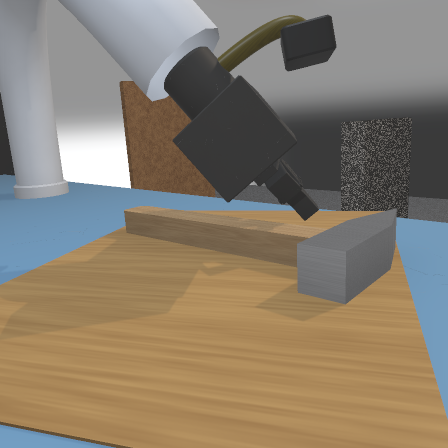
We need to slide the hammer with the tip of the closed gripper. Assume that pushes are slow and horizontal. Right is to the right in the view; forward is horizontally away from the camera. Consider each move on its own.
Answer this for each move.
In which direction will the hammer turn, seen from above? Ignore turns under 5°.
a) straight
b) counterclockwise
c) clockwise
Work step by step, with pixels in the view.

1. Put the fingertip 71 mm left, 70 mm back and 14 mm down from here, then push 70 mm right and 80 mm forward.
Center of mass: (336, 248)
Path: (227, 260) to (308, 226)
Looking along the push, its line passes 54 mm left of the center of mass.
Pushing on the left turns it clockwise.
Answer: c

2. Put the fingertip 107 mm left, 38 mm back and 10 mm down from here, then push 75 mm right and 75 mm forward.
Center of mass: (336, 248)
Path: (178, 244) to (268, 216)
Looking along the push, its line passes 99 mm left of the center of mass.
Pushing on the left turns it clockwise.
Answer: c
